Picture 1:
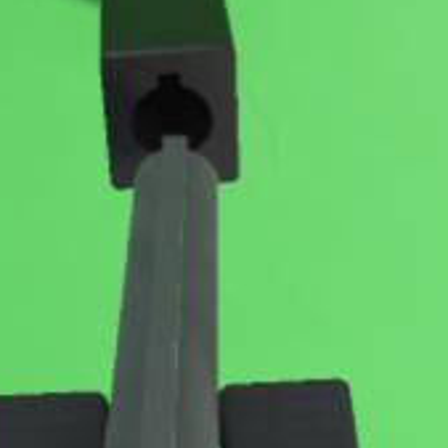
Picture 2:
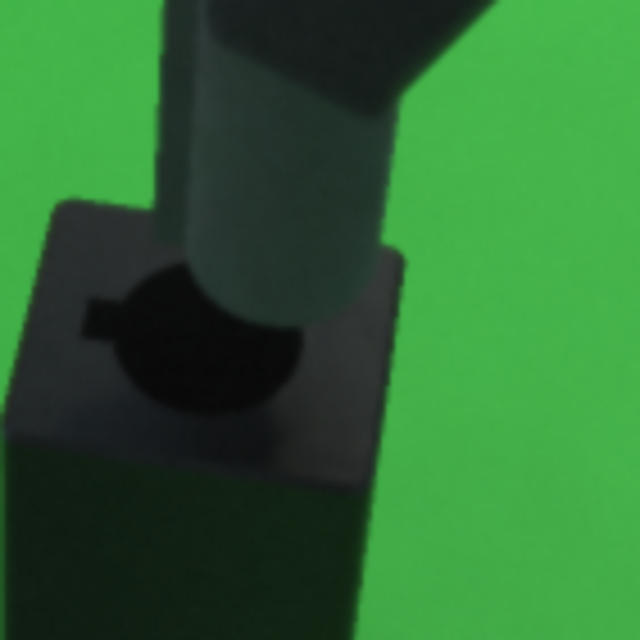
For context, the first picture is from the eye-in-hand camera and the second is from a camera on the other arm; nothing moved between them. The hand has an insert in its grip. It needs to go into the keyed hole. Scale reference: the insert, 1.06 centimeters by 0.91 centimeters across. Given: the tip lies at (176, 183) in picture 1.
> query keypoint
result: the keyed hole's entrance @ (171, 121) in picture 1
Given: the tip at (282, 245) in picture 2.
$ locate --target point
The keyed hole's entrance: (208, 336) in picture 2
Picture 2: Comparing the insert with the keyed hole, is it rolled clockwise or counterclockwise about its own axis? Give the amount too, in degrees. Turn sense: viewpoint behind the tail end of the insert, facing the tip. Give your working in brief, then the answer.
Across its tip, its midline runs from (171, 226) to (393, 265)
Matched to the keyed hole, that would run from (170, 228) to (393, 262)
So it's rolled about 1° clockwise
Answer: Clockwise, 1°

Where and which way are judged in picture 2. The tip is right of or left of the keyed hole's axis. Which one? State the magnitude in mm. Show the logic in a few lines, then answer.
Tip at (282, 245), keyed hole at (208, 336)
Gap along the axis ≈ 7.8 mm
Pushed straight in, it lands at (273, 345)
Its miss has a component of 65.5 px right
Scale that way ≈ 20.59 px/mm
Offset = 65.5 / 20.59 = 3.2 mm
Answer: Right, 3.2 mm

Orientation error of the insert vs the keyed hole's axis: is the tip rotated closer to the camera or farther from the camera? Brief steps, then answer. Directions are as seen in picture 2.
Tip at (282, 245)
10 mm back along its center line: (294, 119)
If it were straight, that would be at (295, 105)
The difference has a component of 13.5 px closer to the camera
At about 17.08 px/mm, that's 13.5 / 17.08 = 0.8 mm
Its tail end leans asin(0.8 / 10) = 5° that way, so its tip points farther from the camera
Answer: Farther
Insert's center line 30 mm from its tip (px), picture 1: (165, 377)
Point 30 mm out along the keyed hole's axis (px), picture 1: (186, 287)
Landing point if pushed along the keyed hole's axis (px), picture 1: (173, 145)

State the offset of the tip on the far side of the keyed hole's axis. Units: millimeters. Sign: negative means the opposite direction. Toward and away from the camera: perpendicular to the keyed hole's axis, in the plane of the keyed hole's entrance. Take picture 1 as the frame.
+3.2

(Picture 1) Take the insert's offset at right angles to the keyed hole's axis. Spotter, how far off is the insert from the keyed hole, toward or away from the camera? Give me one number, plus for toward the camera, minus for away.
-3.2 mm
